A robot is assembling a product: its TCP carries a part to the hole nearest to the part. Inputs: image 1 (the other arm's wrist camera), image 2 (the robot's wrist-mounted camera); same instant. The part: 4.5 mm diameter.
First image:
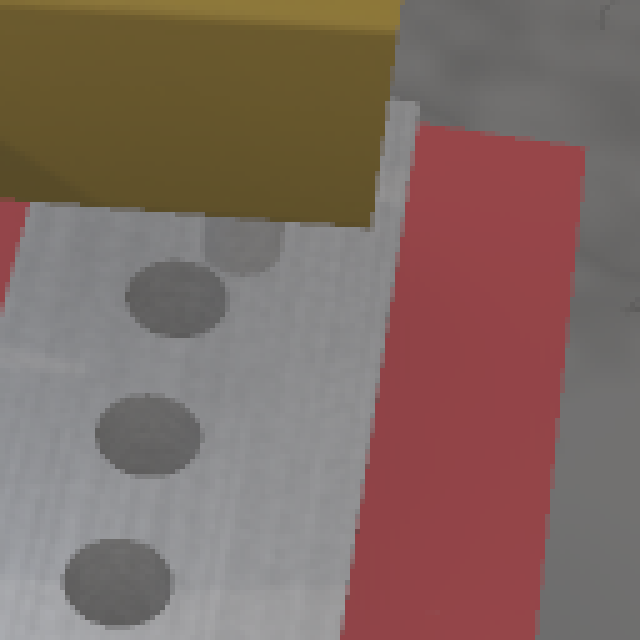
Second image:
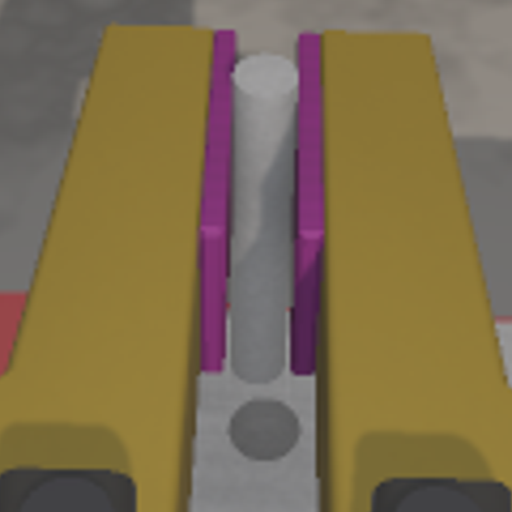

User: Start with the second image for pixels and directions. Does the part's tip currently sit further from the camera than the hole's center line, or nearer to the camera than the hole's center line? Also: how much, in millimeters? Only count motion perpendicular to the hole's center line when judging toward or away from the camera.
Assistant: further, 3.3 mm
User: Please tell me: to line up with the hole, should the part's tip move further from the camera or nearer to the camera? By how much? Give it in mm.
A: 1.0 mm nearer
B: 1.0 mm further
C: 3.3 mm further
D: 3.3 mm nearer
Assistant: D
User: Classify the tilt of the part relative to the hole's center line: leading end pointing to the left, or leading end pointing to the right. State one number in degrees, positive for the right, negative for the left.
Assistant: 0.0
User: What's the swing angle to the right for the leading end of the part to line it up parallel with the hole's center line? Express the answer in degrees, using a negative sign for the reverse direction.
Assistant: 0.0
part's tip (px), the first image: (241, 245)
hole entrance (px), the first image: (177, 298)
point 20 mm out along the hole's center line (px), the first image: (196, 42)
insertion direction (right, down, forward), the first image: [-0.06, 0.67, 0.74]
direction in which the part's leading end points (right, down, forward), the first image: [-0.06, 0.67, 0.74]
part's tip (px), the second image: (257, 361)
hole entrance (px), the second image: (264, 429)
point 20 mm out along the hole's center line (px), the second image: (270, 261)
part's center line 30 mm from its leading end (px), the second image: (265, 83)
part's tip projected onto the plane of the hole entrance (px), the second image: (257, 393)
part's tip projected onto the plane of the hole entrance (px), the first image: (236, 297)
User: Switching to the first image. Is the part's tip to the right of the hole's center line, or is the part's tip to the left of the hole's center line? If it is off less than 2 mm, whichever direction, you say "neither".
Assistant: right
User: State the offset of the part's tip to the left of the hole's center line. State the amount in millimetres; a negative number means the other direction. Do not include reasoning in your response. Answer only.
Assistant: -3.4
